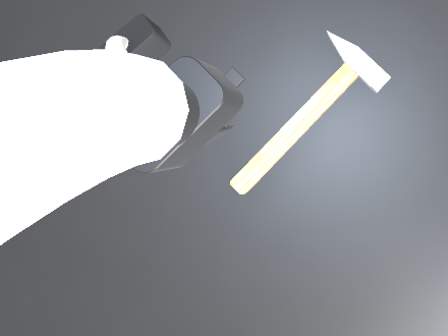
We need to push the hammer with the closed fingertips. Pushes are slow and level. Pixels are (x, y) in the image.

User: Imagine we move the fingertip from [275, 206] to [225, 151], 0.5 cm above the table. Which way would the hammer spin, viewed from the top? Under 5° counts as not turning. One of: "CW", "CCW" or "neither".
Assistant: CW
